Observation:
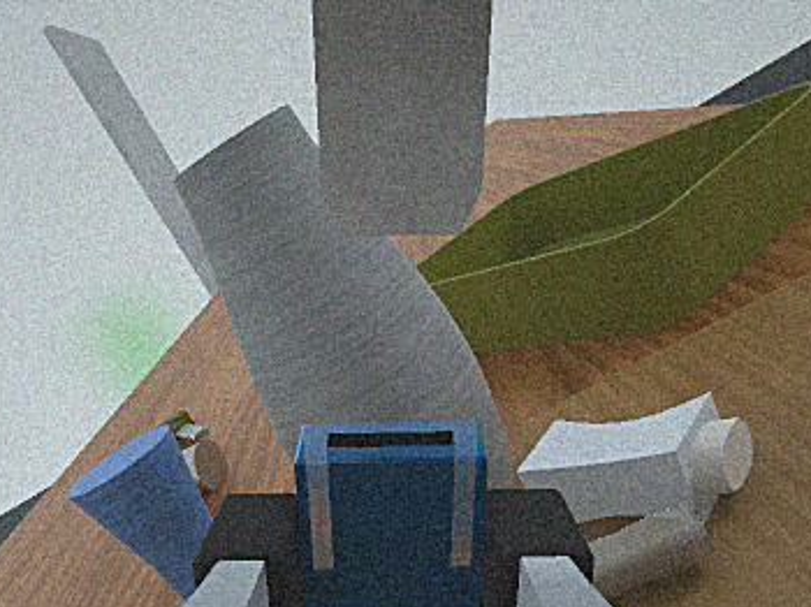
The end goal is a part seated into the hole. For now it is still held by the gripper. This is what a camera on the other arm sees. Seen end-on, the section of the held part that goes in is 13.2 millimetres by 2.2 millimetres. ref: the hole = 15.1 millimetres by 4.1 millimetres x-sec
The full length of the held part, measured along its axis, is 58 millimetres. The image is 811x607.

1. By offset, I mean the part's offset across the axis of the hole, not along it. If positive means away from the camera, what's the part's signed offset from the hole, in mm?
-13.5 mm
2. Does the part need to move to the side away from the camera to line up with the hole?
Yes
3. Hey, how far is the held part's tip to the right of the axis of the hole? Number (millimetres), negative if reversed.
1.2
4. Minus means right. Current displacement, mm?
-1.2 mm
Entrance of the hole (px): (390, 439)
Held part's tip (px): (401, 233)
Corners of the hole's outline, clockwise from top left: (328, 433), (452, 431), (455, 445), (326, 447)
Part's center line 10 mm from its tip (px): (401, 96)
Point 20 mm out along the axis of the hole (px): (388, 261)
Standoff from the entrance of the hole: 25.1 mm
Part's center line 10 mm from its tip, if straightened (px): (400, 96)
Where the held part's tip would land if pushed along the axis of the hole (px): (402, 492)
